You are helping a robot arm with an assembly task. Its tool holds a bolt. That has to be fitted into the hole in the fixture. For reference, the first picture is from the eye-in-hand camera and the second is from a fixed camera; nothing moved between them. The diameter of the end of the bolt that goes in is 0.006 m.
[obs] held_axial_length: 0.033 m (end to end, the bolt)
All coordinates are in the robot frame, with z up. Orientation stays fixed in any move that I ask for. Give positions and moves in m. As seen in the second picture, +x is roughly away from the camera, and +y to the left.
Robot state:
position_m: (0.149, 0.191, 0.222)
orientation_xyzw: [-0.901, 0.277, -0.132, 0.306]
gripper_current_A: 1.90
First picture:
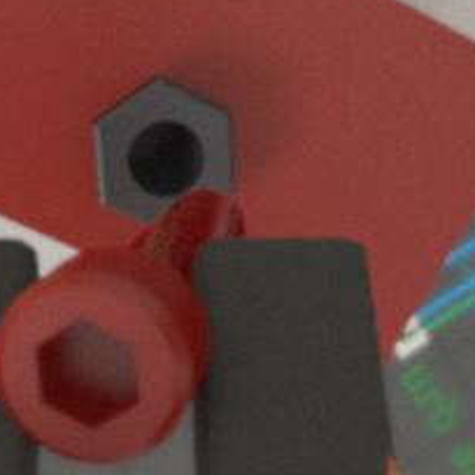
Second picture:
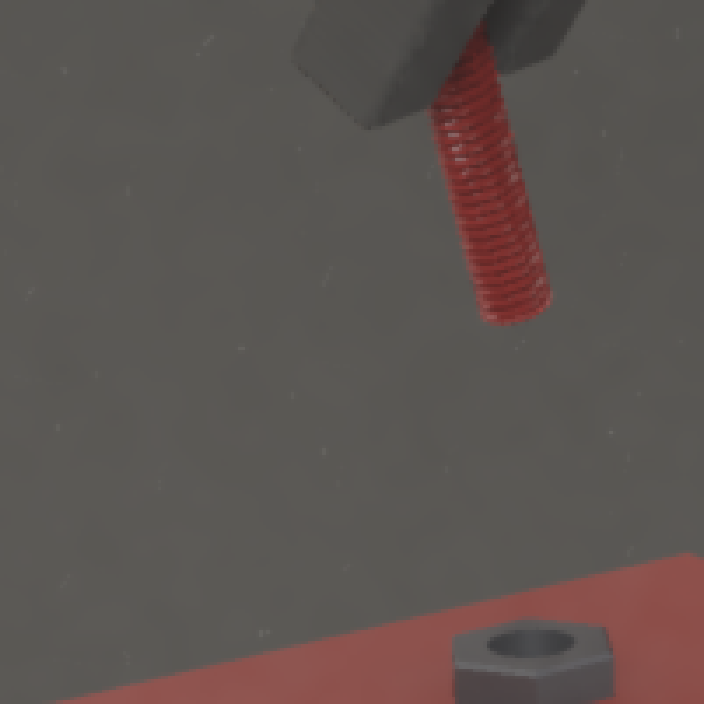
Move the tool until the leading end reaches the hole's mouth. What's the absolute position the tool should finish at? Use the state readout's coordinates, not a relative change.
(0.149, 0.191, 0.195)

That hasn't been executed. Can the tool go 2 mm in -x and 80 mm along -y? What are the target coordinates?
(0.147, 0.111, 0.222)
